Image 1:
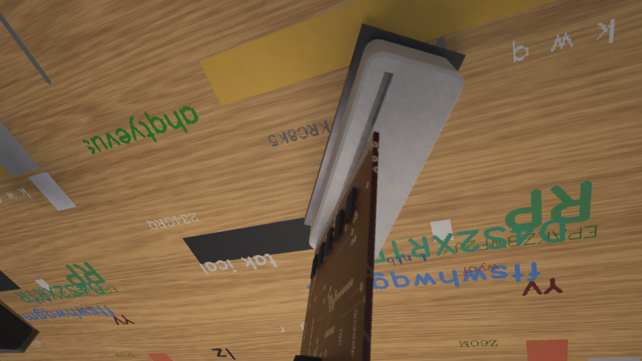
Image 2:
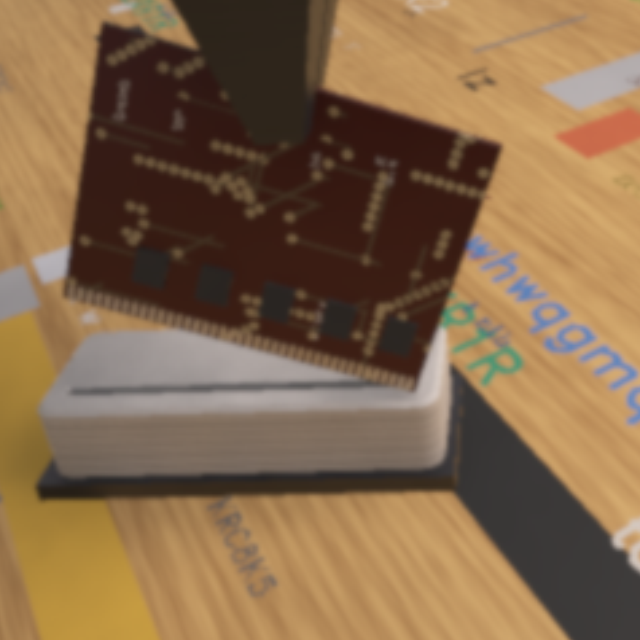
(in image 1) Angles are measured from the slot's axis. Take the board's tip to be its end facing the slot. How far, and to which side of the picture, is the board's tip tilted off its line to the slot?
4° to the right
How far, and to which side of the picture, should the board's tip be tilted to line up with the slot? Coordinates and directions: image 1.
4° to the left
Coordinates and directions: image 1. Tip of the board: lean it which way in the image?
Left
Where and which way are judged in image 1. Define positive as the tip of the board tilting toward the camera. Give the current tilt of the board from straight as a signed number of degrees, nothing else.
20
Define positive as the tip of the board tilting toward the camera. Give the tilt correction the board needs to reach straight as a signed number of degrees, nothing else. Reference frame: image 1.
-20
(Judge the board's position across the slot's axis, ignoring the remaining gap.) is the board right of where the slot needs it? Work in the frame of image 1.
no
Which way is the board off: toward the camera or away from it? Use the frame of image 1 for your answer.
Away from the camera, 4 mm.
